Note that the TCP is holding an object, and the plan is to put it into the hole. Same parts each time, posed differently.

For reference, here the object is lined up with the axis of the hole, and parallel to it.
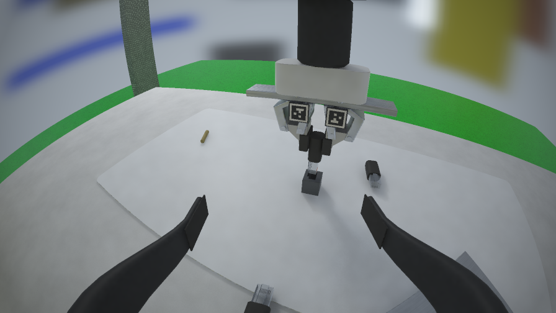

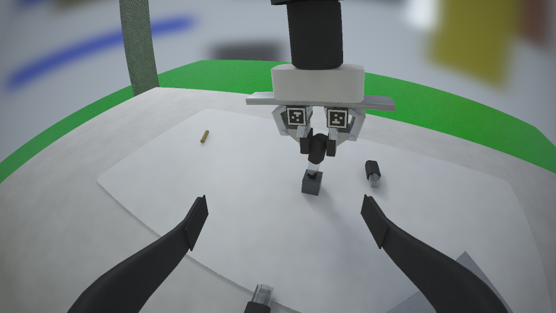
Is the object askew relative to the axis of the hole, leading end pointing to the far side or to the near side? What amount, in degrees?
0.6 deg to the far side

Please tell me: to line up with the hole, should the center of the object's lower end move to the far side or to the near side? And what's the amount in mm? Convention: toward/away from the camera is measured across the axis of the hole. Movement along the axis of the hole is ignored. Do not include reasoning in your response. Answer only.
1 mm to the near side

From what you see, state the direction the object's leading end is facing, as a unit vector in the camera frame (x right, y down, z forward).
[-0.09, 0.81, 0.58]

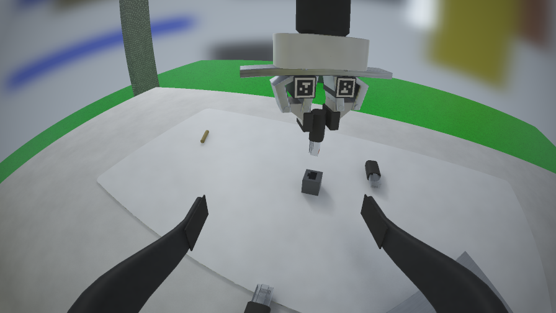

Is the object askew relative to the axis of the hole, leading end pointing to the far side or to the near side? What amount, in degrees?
2.2 deg to the near side

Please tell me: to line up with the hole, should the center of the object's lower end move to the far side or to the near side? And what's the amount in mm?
3 mm to the far side

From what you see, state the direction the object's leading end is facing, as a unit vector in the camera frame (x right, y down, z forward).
[0.00, 0.85, 0.53]

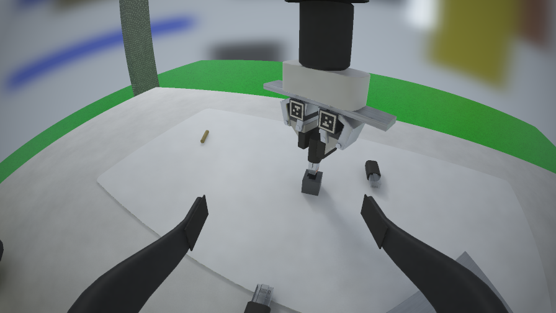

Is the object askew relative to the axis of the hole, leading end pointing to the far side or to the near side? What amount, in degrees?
0.0 deg

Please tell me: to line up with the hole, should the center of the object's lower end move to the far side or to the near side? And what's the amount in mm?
2 mm to the near side

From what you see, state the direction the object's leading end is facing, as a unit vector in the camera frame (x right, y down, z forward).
[0.01, 0.83, 0.56]

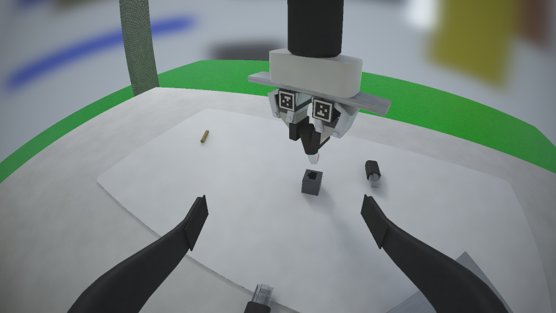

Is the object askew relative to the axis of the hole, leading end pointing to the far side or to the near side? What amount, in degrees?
12.0 deg to the far side

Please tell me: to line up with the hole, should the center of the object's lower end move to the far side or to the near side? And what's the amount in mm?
6 mm to the near side

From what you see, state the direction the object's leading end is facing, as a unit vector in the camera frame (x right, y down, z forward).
[0.30, 0.70, 0.65]

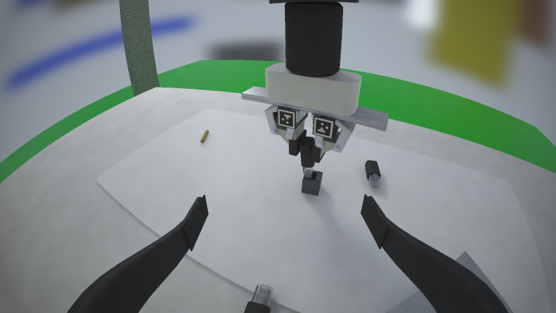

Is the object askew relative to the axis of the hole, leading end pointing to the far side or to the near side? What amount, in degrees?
6.0 deg to the far side

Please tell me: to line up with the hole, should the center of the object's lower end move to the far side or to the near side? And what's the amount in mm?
0 mm

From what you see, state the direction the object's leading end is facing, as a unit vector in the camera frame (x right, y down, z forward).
[0.13, 0.77, 0.62]

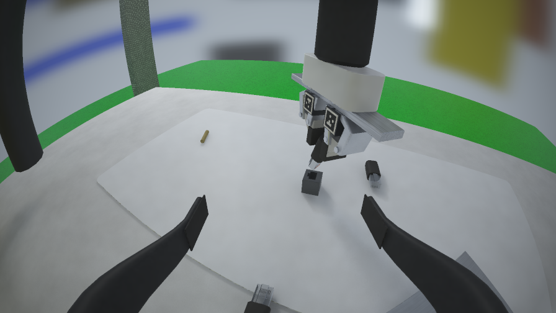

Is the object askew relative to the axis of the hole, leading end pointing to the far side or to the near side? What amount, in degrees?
17.0 deg to the far side

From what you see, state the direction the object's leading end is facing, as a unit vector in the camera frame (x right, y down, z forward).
[-0.17, 0.59, 0.79]

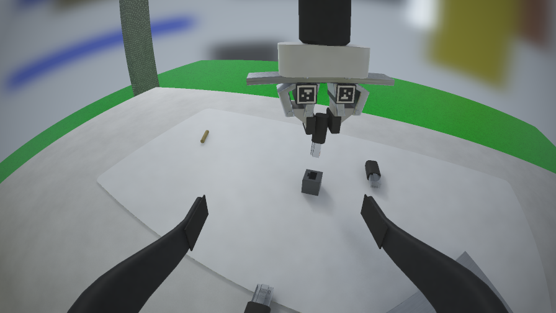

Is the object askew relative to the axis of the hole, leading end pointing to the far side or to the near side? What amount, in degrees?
8.4 deg to the near side

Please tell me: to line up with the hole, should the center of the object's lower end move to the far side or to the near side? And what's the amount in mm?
4 mm to the near side

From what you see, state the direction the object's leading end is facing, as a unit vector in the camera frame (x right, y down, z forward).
[-0.07, 0.89, 0.45]
